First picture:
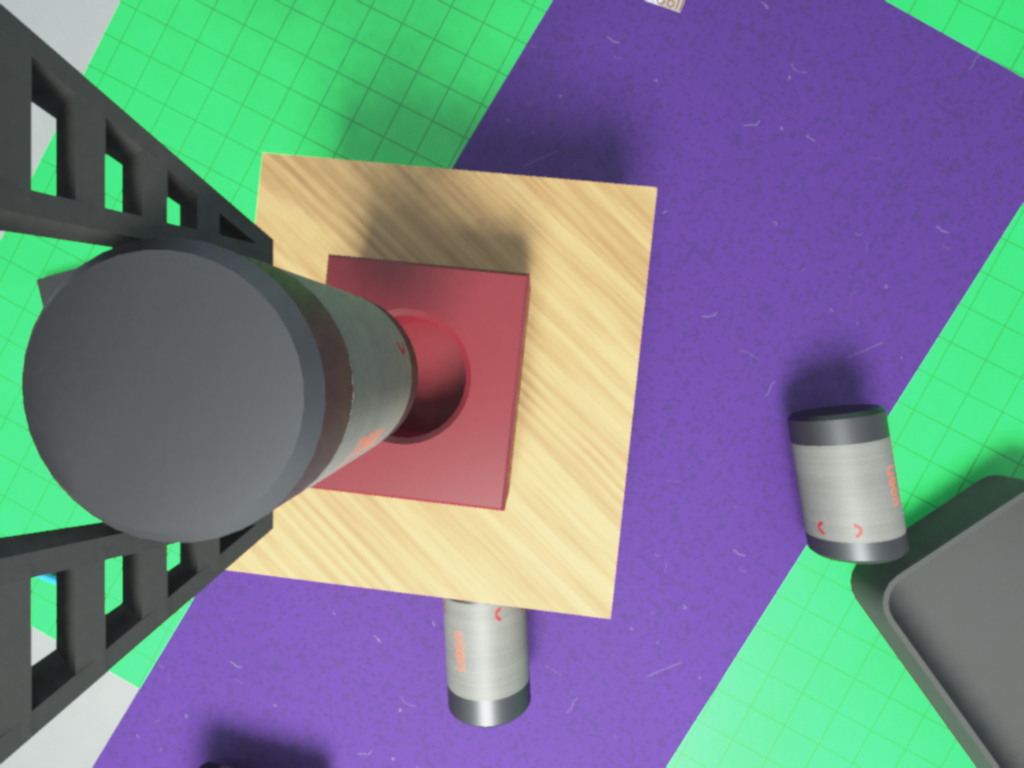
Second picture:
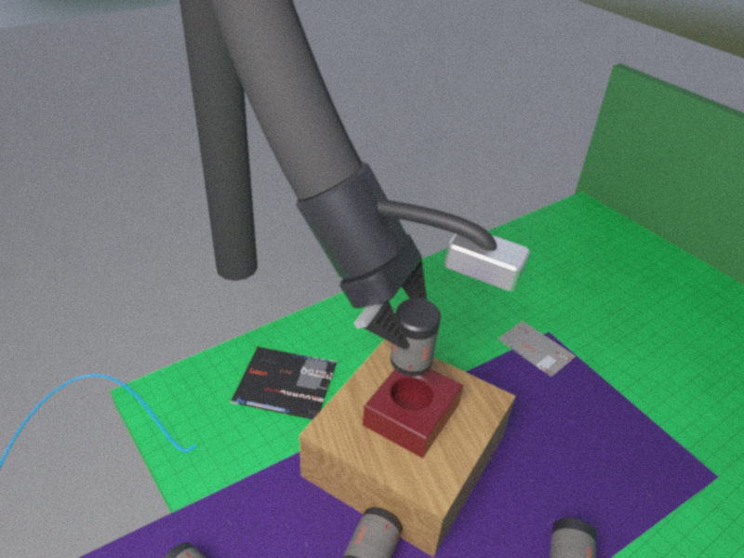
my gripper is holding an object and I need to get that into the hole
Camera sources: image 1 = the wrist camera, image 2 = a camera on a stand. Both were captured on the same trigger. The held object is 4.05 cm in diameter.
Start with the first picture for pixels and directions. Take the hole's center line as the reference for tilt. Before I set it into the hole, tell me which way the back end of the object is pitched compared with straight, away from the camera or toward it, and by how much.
Toward the camera by 2.1°

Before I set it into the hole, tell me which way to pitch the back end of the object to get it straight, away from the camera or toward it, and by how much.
Away from the camera by 2.1°

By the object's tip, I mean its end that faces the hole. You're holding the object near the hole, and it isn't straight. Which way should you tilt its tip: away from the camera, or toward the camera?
toward

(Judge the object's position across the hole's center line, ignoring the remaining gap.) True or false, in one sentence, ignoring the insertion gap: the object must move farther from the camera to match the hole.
False, it must not move farther from the camera.

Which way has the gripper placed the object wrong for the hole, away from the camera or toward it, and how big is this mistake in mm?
Away from the camera, 6 mm.

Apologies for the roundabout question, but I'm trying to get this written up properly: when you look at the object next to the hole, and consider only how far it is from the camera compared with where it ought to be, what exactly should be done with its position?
Move it closer to the camera

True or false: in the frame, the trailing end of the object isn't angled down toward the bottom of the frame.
False

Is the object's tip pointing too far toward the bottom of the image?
No

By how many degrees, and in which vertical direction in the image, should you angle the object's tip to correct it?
3.2° down
